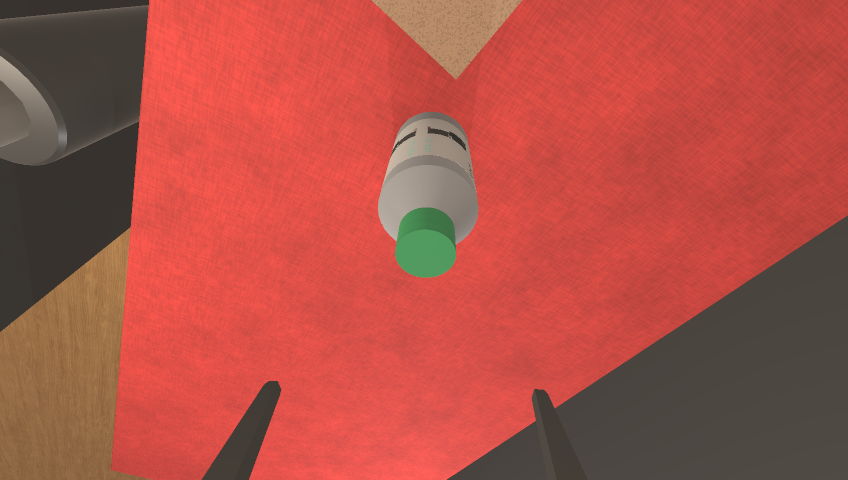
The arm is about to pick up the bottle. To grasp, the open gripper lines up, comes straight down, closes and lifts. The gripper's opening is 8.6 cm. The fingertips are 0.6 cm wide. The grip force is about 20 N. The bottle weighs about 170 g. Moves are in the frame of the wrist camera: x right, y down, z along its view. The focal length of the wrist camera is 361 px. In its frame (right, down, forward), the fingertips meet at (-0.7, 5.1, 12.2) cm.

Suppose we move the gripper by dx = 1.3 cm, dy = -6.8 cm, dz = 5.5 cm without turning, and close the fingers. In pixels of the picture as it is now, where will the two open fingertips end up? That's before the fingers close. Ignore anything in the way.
(350, 202) and (525, 205)

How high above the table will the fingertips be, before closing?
10.1 cm

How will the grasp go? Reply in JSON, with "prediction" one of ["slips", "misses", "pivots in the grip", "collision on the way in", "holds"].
{"prediction": "slips"}
